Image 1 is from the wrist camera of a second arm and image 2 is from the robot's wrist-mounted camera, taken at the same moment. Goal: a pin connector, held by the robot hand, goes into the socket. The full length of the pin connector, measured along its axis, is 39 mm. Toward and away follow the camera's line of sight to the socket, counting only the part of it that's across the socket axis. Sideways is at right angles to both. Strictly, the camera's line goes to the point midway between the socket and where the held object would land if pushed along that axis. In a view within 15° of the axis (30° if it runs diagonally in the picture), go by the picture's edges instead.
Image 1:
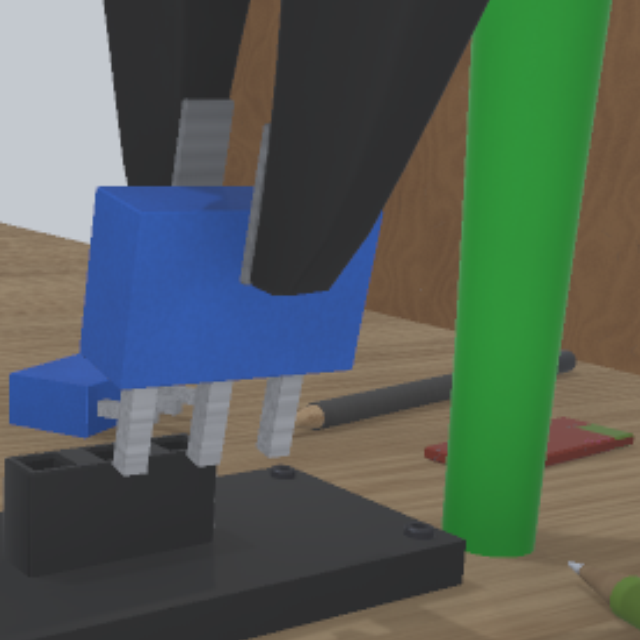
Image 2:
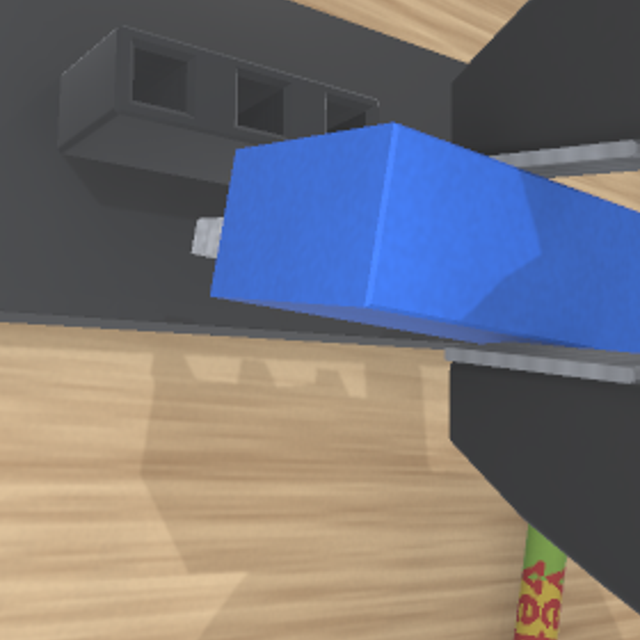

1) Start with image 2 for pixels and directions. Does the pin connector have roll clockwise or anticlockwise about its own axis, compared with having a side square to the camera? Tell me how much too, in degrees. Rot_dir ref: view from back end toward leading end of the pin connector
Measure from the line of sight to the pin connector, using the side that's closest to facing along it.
10 degrees clockwise
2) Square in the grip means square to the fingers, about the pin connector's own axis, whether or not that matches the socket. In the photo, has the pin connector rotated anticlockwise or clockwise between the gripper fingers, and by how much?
It has rotated 11° clockwise between the fingers.
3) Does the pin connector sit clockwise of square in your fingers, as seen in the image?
Yes
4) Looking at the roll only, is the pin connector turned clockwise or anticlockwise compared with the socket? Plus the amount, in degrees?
4 degrees clockwise
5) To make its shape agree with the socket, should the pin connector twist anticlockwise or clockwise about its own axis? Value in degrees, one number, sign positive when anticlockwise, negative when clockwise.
4
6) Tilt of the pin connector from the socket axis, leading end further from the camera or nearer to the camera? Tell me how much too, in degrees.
6 degrees further
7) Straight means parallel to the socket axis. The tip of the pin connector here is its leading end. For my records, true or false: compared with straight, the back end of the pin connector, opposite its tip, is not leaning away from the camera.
True
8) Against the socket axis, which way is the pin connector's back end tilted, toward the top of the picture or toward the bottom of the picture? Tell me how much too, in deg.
9 degrees down
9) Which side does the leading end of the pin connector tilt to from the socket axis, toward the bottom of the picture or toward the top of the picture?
Up
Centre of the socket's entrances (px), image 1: [113, 451]
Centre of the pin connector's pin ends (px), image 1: [203, 459]
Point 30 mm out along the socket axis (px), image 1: [118, 261]
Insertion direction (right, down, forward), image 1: [-0.03, 0.98, 0.21]
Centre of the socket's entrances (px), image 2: [264, 104]
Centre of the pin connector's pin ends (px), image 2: [309, 261]
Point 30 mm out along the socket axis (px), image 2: [432, 9]
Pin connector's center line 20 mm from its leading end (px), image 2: [420, 262]
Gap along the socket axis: 3.2 mm
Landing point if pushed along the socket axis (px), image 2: [294, 266]
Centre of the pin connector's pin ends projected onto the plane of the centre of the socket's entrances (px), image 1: [202, 480]
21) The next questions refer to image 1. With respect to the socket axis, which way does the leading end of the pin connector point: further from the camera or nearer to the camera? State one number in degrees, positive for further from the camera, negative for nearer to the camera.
9
